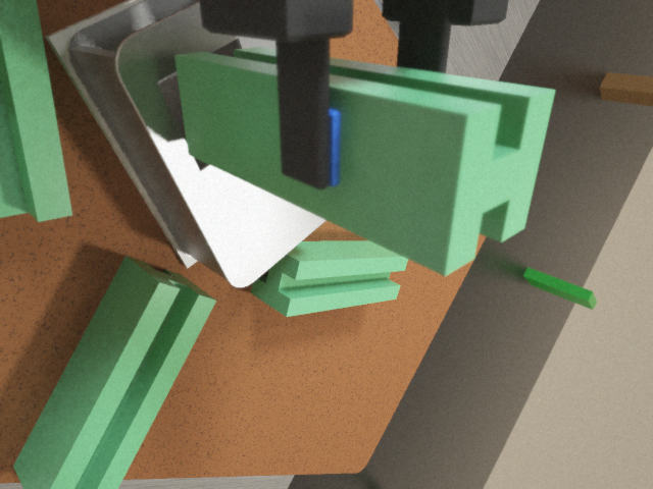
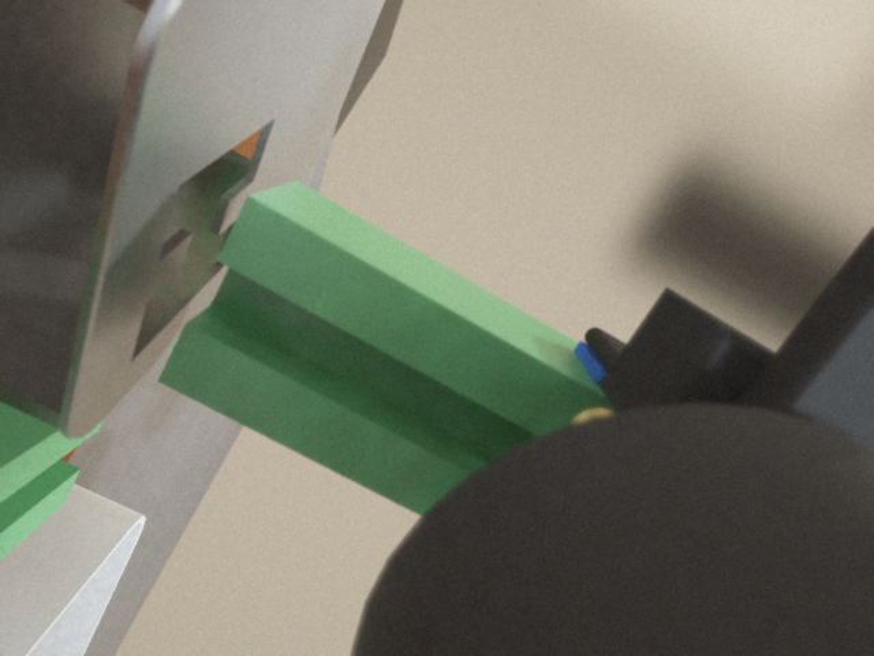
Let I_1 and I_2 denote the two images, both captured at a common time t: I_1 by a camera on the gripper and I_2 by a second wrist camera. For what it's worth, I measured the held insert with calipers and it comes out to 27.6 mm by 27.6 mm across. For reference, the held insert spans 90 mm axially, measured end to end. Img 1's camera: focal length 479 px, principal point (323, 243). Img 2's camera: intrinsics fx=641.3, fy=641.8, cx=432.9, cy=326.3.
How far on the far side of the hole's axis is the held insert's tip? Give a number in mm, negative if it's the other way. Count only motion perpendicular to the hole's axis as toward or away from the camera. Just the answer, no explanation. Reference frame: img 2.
-2.3

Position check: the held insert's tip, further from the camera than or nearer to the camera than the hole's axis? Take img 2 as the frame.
Nearer

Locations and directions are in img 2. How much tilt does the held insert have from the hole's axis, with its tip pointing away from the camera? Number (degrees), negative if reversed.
-1

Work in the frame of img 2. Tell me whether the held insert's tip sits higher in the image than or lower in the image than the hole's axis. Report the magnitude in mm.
Lower, 2.8 mm

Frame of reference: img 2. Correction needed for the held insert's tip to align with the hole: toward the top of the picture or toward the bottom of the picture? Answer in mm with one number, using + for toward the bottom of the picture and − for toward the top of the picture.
-2.8

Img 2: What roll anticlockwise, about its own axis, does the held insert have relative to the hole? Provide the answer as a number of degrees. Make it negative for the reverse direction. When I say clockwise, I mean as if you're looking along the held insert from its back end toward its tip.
-19

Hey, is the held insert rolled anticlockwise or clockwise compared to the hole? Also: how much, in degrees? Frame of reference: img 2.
Clockwise, 19°

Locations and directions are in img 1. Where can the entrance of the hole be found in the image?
(218, 106)

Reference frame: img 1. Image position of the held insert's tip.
(224, 100)

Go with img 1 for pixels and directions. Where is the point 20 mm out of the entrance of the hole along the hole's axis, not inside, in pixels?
(257, 116)

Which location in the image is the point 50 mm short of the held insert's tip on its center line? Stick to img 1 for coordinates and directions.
(340, 134)

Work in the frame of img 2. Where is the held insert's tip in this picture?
(234, 270)

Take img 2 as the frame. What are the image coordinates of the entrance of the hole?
(206, 234)

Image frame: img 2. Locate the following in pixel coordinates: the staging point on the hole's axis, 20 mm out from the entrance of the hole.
(327, 297)

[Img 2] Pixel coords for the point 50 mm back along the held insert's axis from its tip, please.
(524, 428)

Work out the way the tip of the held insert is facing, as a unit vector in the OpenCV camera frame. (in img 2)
[-0.86, -0.48, -0.14]

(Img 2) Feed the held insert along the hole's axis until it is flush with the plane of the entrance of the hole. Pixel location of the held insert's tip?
(193, 249)

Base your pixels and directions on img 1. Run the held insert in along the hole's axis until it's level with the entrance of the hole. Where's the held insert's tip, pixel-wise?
(212, 97)

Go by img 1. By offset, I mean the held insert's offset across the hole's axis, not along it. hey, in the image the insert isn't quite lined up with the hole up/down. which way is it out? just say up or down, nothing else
up

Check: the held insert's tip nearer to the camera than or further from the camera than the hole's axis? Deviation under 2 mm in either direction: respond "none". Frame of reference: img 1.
Nearer

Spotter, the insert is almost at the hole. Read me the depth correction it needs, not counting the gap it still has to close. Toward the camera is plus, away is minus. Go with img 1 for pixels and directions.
-2.9 mm
